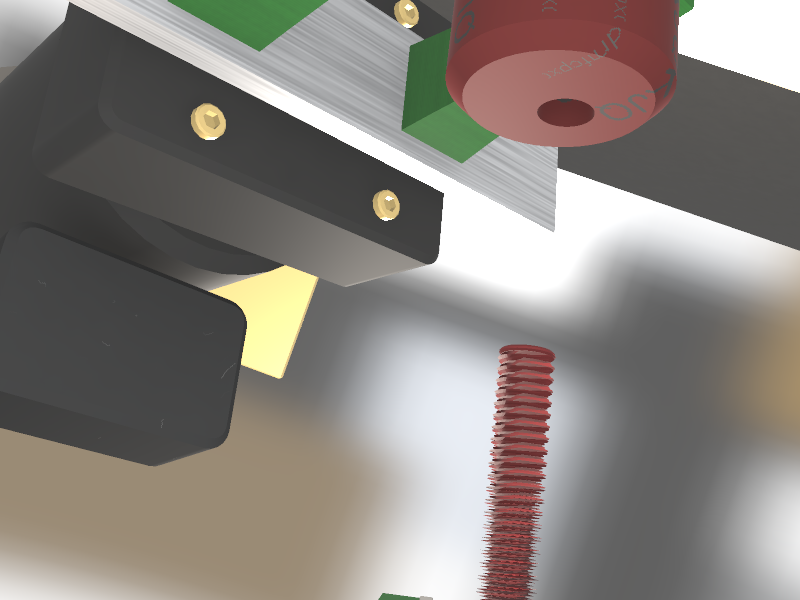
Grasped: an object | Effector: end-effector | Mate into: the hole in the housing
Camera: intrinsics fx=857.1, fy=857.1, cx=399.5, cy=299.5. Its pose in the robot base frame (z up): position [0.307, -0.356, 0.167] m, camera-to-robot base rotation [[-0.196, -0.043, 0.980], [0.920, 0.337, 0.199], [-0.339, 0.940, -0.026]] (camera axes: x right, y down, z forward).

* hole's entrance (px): x=565, y=113
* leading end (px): x=527, y=351
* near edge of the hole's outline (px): x=567, y=98
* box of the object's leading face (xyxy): [499, 343, 555, 357]
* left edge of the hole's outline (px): x=537, y=112
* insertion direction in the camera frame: [0.12, -0.95, 0.27]
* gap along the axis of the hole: 28.1 mm
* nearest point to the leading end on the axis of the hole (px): x=547, y=354
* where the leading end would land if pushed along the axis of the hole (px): x=546, y=109
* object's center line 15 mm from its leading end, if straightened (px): x=515, y=498
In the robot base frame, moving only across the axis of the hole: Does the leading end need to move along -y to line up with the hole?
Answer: no
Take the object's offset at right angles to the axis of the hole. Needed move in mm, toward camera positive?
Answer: -0.7 mm
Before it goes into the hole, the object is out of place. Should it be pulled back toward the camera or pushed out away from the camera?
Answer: Pushed out
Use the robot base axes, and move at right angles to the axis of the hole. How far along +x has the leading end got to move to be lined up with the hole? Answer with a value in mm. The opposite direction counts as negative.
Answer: -0.1
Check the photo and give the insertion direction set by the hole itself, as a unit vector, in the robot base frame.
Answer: [0.29, -0.16, -0.95]
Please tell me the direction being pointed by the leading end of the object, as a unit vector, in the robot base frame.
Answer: [0.29, -0.15, -0.95]
